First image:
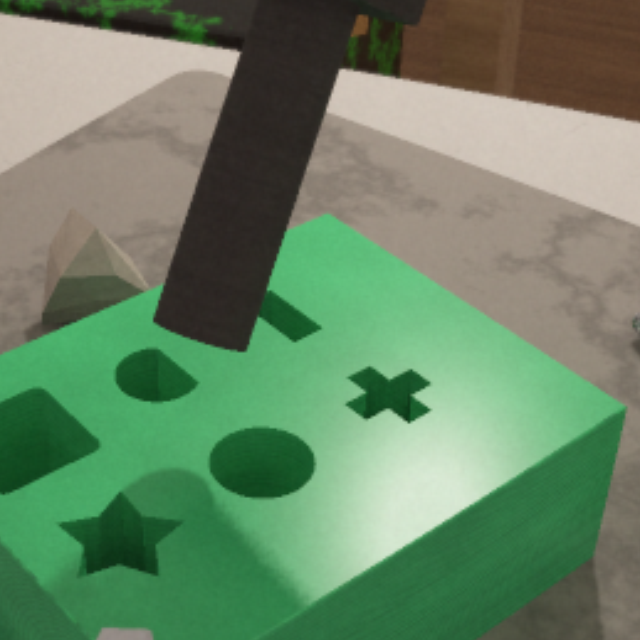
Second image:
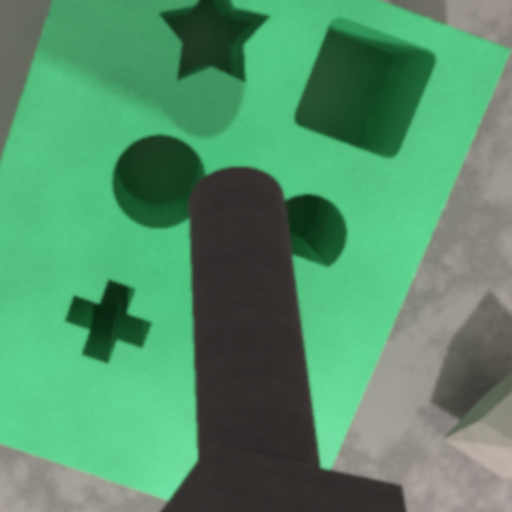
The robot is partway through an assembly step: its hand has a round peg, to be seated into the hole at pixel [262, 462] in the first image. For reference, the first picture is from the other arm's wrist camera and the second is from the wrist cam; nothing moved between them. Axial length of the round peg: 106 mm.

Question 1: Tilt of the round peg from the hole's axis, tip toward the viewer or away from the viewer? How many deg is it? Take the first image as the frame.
30° toward

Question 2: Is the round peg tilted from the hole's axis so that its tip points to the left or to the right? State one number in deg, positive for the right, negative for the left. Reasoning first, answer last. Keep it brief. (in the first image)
Tip at (199, 335)
50 mm back along its center line: (277, 99)
If it were straight, that would be at (198, 117)
The difference has a component of 79.1 px to the right
At about 5.22 px/mm, that's 79.1 / 5.22 = 15.2 mm
Its rear end leans asin(15.2 / 50) = 18° that way, so its tip points to the left
Answer: -18

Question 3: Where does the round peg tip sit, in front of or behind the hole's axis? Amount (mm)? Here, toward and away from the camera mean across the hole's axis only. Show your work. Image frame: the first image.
Tip at (199, 335), hole at (262, 462)
Gap along the axis ≈ 26.2 mm
Pushed straight in, it lands at (201, 432)
Its miss has a component of 29.3 px away from the viewer
Scale that way ≈ 3.14 px/mm
Offset = 29.3 / 3.14 = 9.3 mm
Answer: 9.3 mm behind
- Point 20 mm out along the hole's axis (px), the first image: (263, 388)
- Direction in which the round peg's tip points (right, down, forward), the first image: [-0.31, 0.95, 0.05]
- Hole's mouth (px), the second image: (159, 182)
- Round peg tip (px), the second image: (236, 202)
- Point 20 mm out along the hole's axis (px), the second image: (160, 193)
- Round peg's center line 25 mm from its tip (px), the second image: (243, 290)
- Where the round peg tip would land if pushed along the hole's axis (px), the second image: (226, 186)
